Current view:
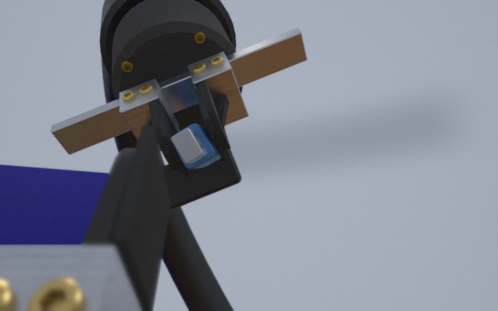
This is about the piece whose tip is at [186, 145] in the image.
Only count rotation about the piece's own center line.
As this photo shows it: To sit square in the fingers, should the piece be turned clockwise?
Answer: Yes
